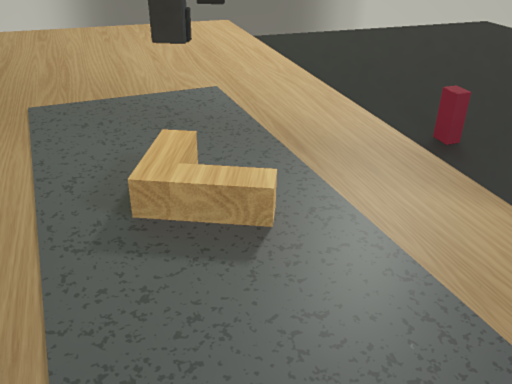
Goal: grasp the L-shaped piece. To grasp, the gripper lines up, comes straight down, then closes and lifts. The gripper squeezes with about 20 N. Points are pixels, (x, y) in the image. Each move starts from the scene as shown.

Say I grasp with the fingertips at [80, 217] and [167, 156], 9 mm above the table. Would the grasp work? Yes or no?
No

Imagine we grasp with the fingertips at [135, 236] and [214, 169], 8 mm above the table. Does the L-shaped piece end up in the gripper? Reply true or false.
true

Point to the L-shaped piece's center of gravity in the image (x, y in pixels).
[191, 180]

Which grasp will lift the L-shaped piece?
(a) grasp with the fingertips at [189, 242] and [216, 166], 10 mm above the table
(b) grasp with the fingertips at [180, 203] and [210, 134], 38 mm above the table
(a)

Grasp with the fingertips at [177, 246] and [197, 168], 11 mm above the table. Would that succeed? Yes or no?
No

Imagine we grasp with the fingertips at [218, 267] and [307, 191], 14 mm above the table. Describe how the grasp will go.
A finger catches its edge, and pushes it aside.

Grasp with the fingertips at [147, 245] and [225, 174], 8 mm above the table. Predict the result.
It's held firmly, and lifts cleanly.

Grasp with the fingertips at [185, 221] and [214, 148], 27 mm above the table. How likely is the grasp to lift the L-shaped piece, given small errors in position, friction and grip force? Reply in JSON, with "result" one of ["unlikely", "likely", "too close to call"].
{"result": "likely"}

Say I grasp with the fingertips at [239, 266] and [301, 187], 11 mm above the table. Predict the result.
It slips out as the fingers close.

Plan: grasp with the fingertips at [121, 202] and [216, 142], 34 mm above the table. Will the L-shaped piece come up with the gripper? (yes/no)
no
